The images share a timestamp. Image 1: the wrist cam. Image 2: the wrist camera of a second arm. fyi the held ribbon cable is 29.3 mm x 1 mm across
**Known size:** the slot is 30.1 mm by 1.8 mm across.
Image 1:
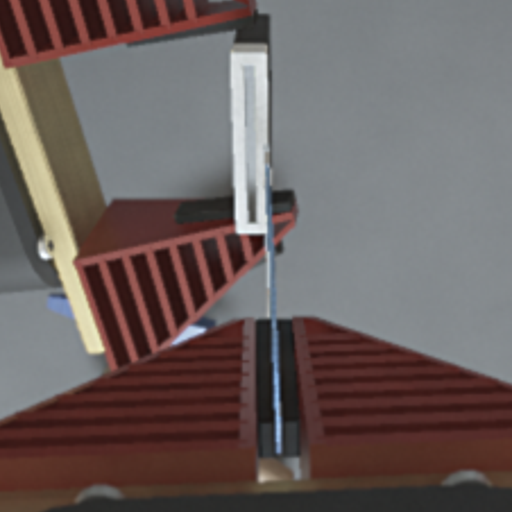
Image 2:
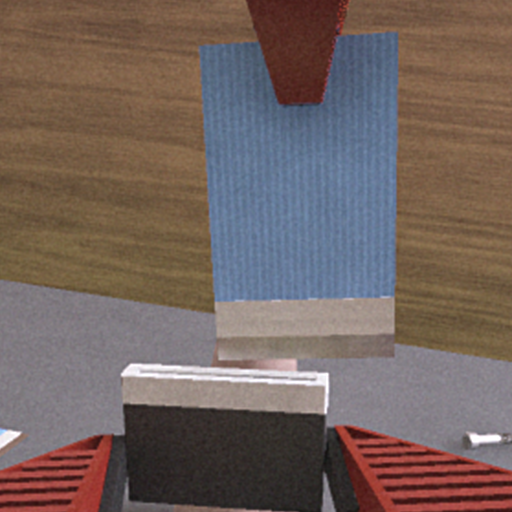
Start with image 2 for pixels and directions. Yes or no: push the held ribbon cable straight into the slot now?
No. Swing the held ribbon cable's tail end 3 degrees right and 3 degrees toward the camera, pivoting on its tip. Move the held ribbon cable 13 mm left and 2 mm toward the camera. Then slide it straight in.
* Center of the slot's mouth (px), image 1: [250, 148]
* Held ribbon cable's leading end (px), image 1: [268, 220]
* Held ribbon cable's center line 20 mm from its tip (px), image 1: [270, 270]
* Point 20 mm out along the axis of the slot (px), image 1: [244, 198]
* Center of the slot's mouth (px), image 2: [225, 374]
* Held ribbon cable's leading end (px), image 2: [304, 358]
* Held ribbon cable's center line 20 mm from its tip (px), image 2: [302, 237]
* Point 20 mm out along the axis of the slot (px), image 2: [224, 255]
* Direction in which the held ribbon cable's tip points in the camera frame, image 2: [0.05, 0.95, 0.31]
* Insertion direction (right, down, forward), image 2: [0.00, 0.93, 0.36]
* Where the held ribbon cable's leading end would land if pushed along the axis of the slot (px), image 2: [304, 371]
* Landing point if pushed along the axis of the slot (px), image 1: [268, 214]
